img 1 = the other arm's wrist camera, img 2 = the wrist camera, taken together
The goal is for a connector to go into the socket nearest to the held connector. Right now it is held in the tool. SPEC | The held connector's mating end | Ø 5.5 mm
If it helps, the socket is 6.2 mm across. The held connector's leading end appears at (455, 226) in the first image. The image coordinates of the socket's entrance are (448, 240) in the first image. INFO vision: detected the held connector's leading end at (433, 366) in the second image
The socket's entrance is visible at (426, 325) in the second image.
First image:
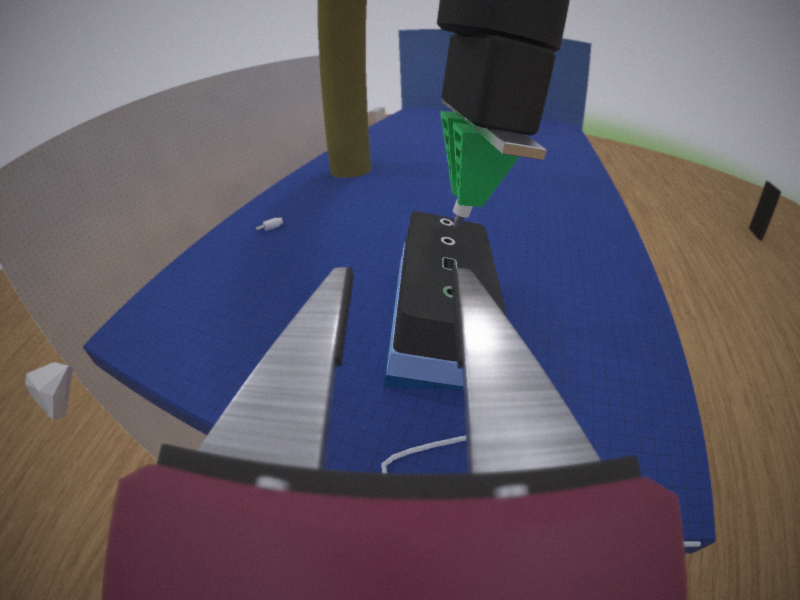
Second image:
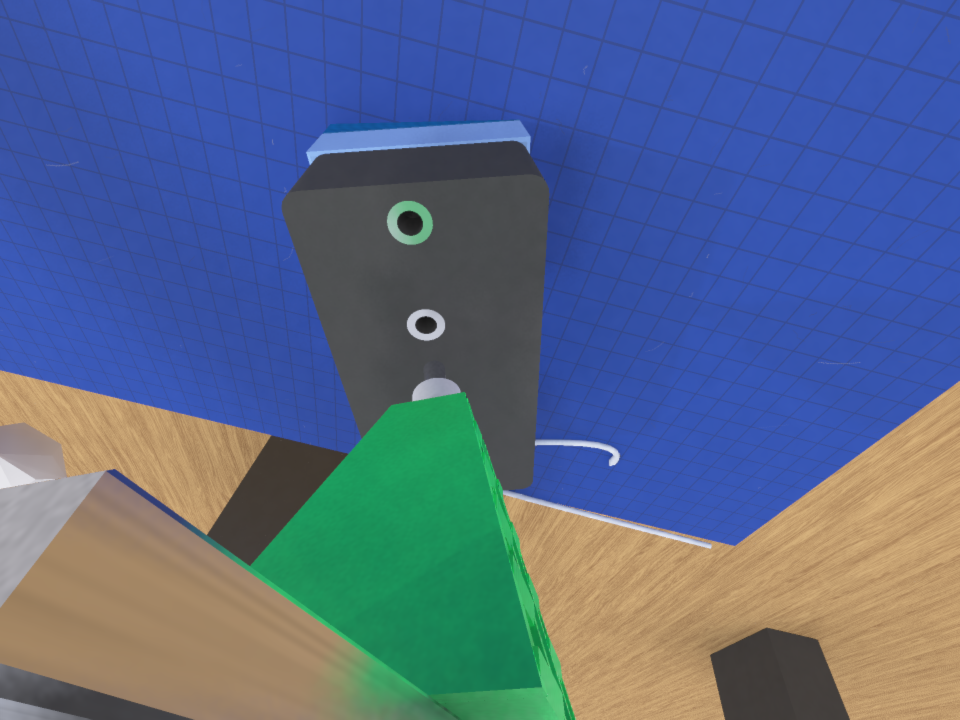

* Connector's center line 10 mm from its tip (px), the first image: (460, 214)
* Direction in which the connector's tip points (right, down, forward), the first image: [-0.24, 0.74, 0.63]
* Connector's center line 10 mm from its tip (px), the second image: (436, 393)
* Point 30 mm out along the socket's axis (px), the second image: (422, 401)
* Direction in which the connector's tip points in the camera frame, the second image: [-0.14, -0.62, 0.77]
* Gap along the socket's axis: 14.3 mm
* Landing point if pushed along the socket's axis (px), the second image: (434, 334)
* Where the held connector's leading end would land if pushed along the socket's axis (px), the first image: (450, 243)
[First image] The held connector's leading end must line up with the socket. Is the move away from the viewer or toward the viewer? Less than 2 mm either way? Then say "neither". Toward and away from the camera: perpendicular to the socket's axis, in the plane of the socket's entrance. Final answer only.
Away
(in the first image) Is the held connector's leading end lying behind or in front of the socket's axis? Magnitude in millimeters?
2.9 mm in front
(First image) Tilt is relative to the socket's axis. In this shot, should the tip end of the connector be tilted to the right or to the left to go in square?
It should be tilted to the right.
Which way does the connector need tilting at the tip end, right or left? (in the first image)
Right
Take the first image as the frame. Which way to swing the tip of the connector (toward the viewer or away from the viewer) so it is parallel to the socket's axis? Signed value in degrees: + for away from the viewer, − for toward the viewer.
+2
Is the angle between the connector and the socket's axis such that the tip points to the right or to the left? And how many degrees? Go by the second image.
4° left
